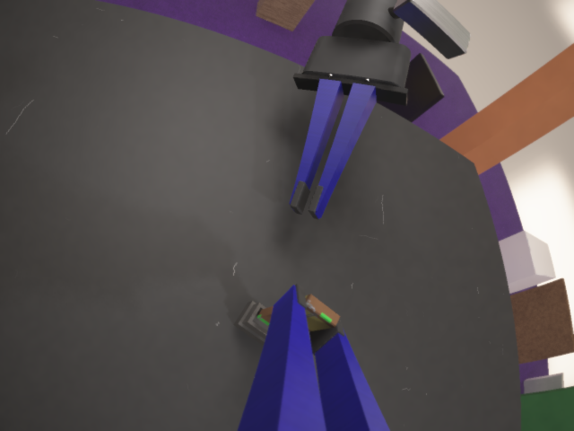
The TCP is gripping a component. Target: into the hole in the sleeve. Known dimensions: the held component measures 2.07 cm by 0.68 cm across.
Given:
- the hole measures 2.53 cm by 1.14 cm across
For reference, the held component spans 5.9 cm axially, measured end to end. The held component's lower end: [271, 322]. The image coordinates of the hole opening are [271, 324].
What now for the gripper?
It's lined up and straight, so slide it straight in.
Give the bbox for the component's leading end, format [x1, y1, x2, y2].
[257, 310, 284, 333]
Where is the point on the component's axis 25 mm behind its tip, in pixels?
[290, 318]
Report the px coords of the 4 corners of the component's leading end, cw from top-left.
[261, 310], [284, 327], [280, 333], [257, 317]
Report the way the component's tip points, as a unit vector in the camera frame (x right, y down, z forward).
[-0.49, 0.39, 0.78]
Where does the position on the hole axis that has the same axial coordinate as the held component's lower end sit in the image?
[273, 324]
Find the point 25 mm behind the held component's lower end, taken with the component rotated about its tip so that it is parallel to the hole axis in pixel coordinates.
[290, 318]
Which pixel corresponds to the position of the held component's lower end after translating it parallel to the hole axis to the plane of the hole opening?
[269, 322]
